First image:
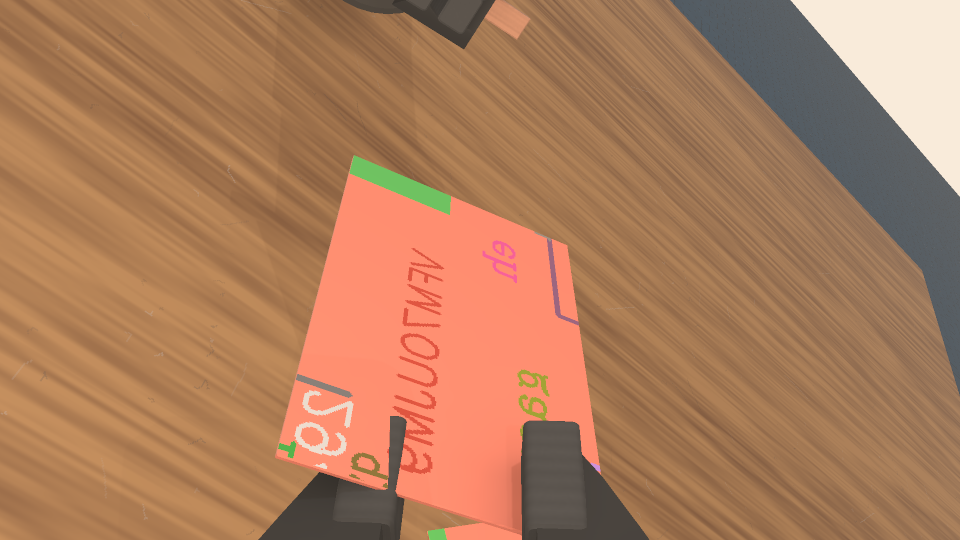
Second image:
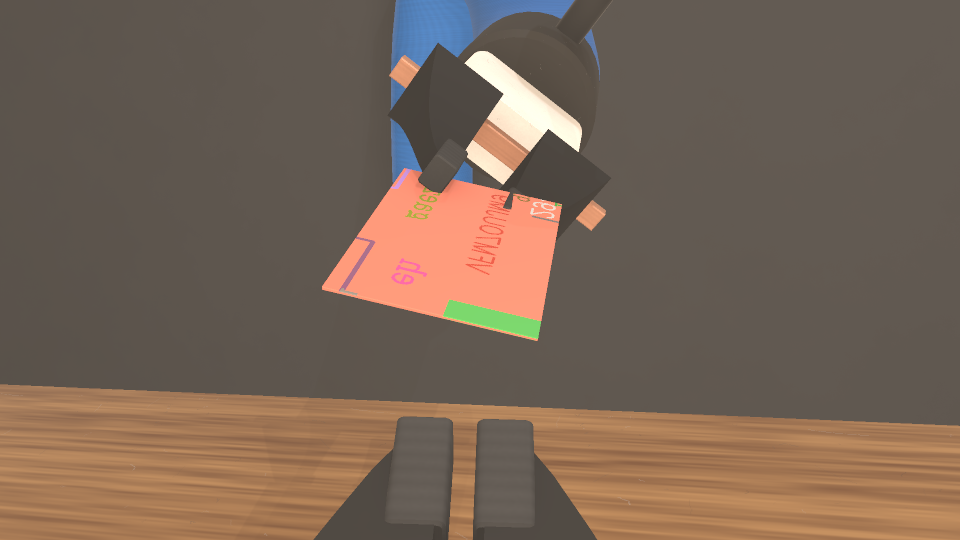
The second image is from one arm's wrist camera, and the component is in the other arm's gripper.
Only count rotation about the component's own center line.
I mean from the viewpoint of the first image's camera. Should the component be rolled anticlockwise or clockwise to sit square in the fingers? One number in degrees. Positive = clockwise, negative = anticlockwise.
-25.5
